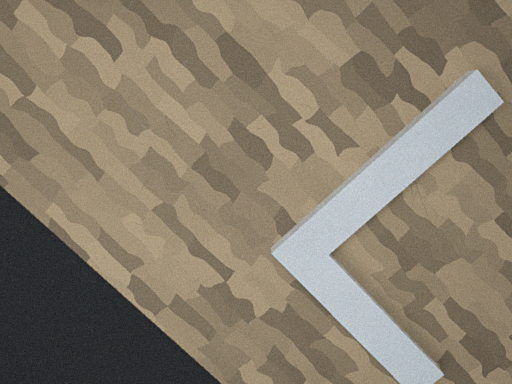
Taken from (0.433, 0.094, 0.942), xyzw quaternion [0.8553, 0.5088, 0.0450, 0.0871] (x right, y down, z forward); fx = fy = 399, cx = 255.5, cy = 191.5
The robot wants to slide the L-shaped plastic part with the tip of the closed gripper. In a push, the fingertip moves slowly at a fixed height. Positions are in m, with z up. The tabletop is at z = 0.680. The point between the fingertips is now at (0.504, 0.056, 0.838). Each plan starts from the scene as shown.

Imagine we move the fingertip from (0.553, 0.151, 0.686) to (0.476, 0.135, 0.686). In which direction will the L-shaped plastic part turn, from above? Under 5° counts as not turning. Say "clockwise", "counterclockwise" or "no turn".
counterclockwise

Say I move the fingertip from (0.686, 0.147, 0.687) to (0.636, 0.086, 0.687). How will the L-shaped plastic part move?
It slides, and turns clockwise by about 10° (seen from above).

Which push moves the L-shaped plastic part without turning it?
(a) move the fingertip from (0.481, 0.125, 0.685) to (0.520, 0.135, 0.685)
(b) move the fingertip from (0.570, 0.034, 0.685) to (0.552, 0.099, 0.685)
(b)

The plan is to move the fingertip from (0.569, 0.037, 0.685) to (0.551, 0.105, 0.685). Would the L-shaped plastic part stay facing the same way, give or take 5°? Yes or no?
Yes

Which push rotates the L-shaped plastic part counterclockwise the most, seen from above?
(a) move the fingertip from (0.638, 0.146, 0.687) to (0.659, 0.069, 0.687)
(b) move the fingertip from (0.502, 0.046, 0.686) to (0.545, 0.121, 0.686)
(b)
